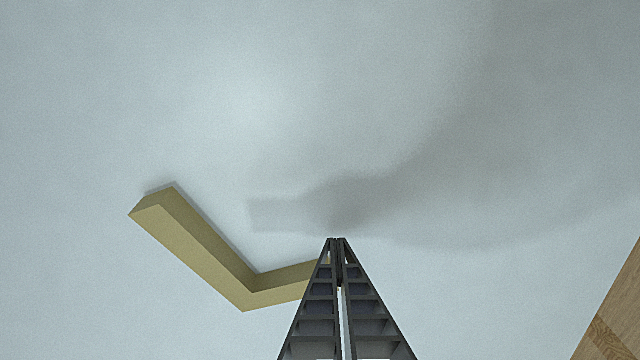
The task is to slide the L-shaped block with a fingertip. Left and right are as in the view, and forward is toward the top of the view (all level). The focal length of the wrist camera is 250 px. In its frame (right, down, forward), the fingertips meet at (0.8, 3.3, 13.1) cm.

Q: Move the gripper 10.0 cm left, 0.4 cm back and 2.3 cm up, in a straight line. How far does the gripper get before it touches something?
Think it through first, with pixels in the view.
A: Path of the gripper's tip: (335, 242) to (118, 291)
Height above the table: 0.7 cm to 3.0 cm
Nothing is in the way.
Answer: All the way
